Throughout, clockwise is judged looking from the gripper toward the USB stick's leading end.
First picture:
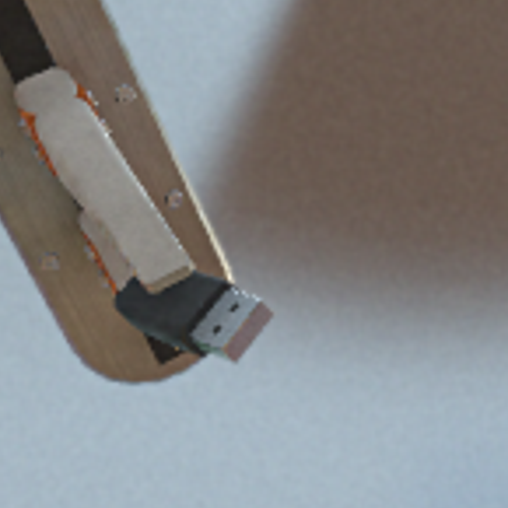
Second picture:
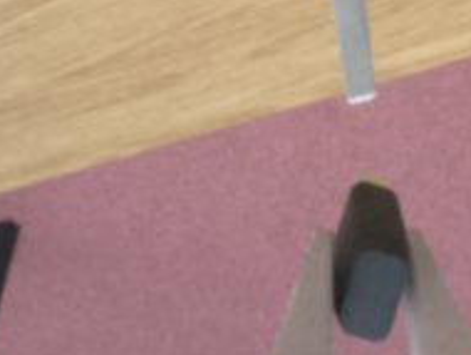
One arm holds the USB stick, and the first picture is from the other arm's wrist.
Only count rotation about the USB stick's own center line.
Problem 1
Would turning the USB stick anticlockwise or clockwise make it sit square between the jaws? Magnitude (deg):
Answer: Anticlockwise, 17°

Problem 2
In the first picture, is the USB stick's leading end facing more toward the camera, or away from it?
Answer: Toward
